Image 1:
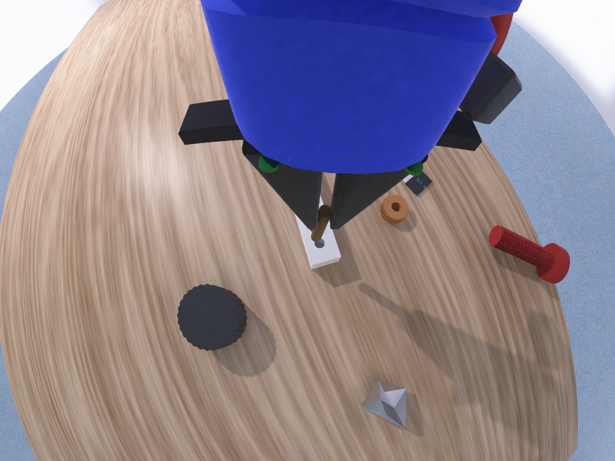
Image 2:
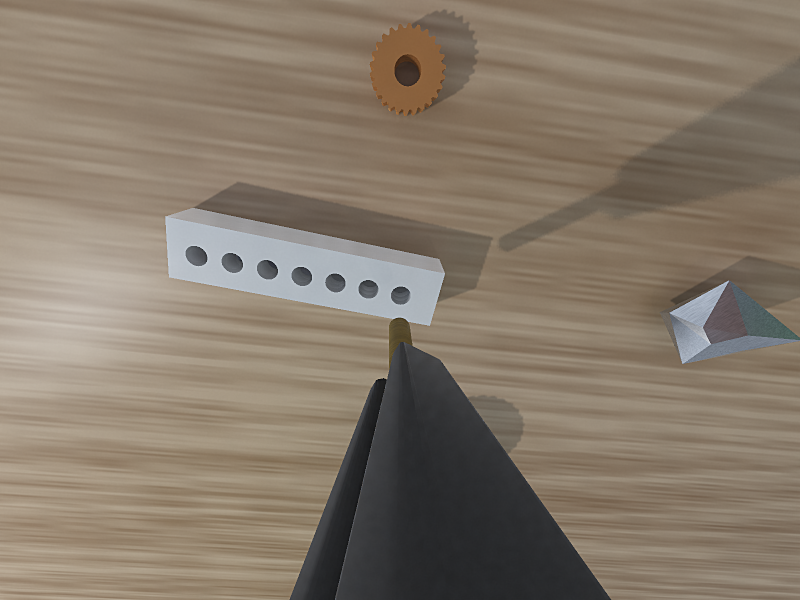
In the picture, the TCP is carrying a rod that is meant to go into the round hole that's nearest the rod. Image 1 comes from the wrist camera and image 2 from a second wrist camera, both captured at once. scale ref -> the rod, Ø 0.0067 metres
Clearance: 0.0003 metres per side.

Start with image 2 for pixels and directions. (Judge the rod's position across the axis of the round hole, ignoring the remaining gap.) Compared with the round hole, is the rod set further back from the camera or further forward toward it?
Further back
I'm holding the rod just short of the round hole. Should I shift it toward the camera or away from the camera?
I should shift it toward the camera.
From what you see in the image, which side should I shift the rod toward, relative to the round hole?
The right
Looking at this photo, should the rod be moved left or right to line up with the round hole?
It should be moved right.
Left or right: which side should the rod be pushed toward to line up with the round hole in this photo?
right
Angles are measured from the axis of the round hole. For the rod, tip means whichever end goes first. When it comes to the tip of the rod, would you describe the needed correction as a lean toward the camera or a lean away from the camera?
Toward
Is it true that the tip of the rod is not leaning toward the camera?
Yes
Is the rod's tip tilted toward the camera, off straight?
No.
